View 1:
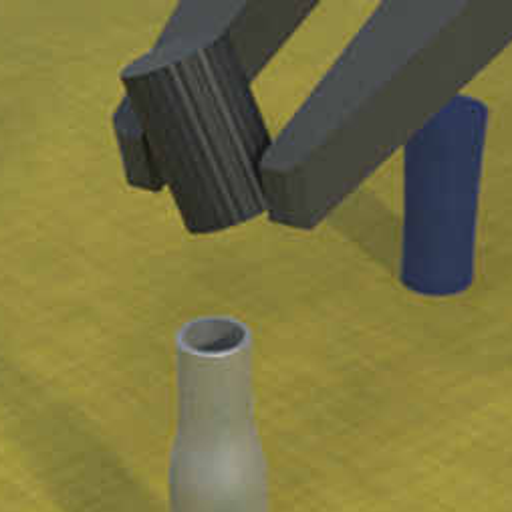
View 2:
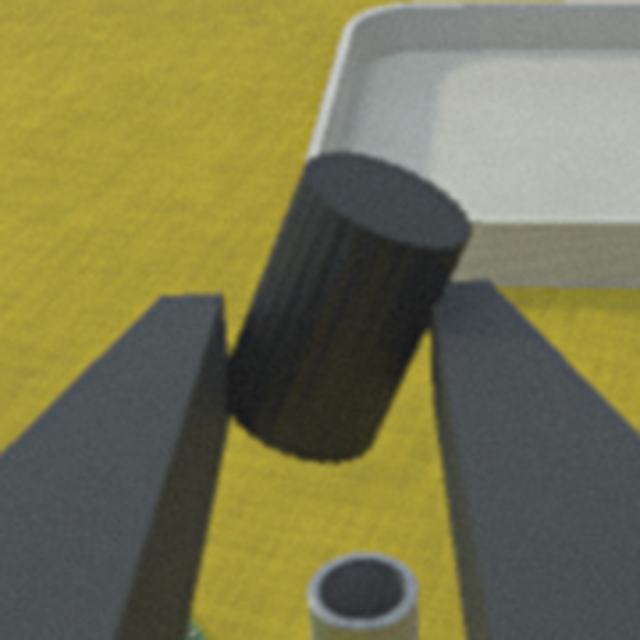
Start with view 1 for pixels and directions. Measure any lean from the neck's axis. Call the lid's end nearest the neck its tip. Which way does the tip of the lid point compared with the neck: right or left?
Right
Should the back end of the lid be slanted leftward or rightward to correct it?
It should be slanted rightward.
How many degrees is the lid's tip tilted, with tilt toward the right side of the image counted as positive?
21°
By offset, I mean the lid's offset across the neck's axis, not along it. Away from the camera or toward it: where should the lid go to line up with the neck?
Away from it
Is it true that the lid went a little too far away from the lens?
No
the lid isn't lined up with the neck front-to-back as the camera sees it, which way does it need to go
back, away from the camera
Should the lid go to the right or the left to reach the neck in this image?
The left
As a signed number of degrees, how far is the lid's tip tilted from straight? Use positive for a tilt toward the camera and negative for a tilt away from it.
+11°
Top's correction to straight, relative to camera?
11° toward the camera.
